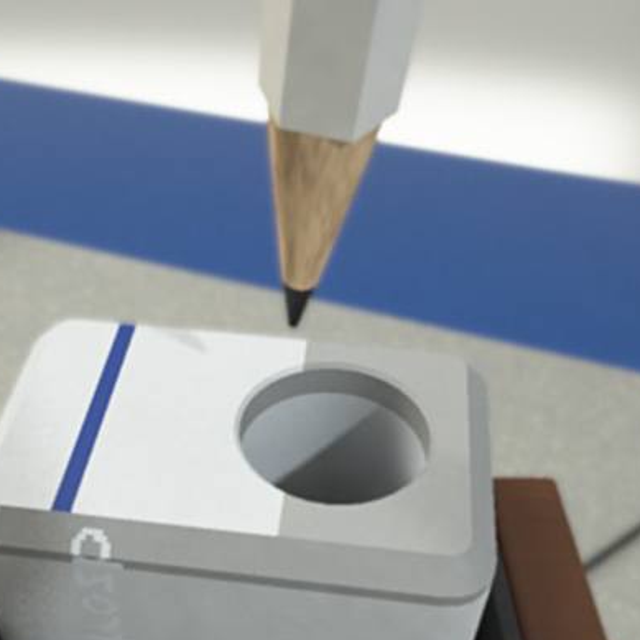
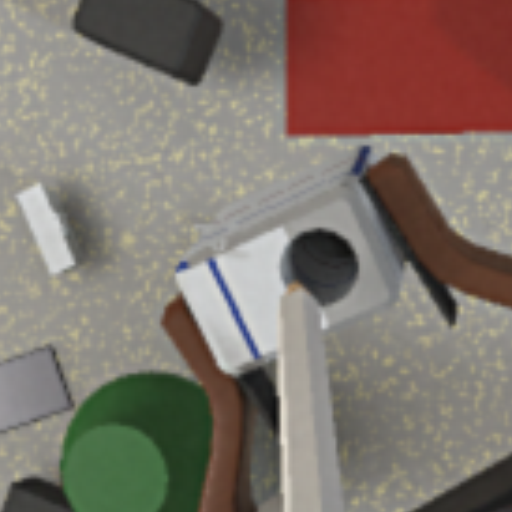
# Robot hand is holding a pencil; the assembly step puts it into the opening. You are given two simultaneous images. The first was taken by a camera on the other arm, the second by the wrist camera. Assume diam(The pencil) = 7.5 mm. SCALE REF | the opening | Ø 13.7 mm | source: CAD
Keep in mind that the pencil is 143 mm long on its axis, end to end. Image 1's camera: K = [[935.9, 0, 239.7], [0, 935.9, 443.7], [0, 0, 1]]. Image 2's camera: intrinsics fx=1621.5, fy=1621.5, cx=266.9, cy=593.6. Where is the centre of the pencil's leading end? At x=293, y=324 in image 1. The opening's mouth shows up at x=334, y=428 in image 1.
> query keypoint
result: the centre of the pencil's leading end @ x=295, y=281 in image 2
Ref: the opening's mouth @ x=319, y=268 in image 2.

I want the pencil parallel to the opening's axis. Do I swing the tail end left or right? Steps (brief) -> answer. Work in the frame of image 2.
Leading end at x=295, y=281
50 mm back along its center line: x=303, y=379
If it were straight, that would be at x=260, y=356
The difference has a component of 42.6 px right
At about 6.87 px/mm, that's 42.6 / 6.87 = 6.2 mm
Its tail end leans asin(6.2 / 50) = 7° that way, so its leading end points left
Final answer: left

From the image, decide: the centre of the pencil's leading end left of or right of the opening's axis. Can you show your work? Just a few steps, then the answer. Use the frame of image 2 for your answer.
Leading end at x=295, y=281, opening at x=319, y=268
Gap along the axis ≈ 8.4 mm
Pushed straight in, it lands at x=300, y=271
Its miss has a component of 19.3 px left
Scale that way ≈ 5.63 px/mm
Offset = 19.3 / 5.63 = 3.4 mm
Final answer: left

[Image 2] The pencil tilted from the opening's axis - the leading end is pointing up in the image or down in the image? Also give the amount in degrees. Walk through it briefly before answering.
Leading end at x=295, y=281
50 mm back along its center line: x=303, y=379
If it were straight, that would be at x=260, y=356
The difference has a component of 23.1 px down in the image
At about 6.73 px/mm, that's 23.1 / 6.73 = 3.4 mm
Its tail end leans asin(3.4 / 50) = 4° that way, so its leading end points up in the image
Final answer: up, 4°

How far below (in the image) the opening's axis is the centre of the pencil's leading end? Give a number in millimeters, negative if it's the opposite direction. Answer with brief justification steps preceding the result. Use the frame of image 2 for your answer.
Leading end at x=295, y=281, opening at x=319, y=268
Gap along the axis ≈ 8.4 mm
Pushed straight in, it lands at x=300, y=271
Its miss has a component of 3.7 px down in the image
Scale that way ≈ 5.64 px/mm
Offset = 3.7 / 5.64 = 0.7 mm
Final answer: +0.7

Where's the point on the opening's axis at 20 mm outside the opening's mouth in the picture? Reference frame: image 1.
x=359, y=175

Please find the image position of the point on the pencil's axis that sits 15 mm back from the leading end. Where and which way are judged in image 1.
x=323, y=125

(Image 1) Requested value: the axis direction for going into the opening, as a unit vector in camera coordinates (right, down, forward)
[0.00, 0.69, 0.72]

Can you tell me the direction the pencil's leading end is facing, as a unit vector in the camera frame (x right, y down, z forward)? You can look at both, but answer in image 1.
[-0.06, 0.59, 0.80]

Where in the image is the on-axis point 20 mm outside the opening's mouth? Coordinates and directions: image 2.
x=309, y=293

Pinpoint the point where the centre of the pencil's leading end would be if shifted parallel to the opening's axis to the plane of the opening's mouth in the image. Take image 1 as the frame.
x=288, y=415
